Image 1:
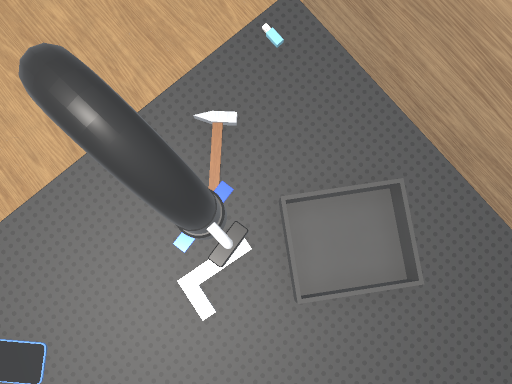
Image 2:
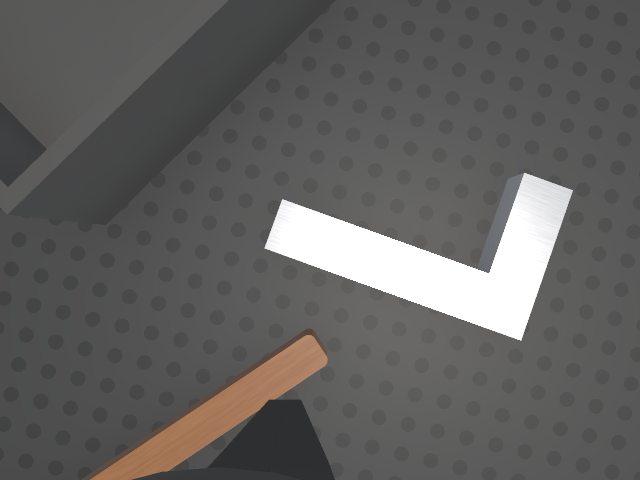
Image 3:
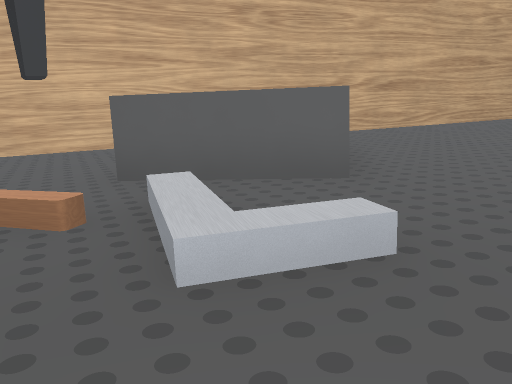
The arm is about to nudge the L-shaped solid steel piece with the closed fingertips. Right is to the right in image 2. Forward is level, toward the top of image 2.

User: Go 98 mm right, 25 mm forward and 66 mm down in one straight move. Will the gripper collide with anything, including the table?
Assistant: Yes.
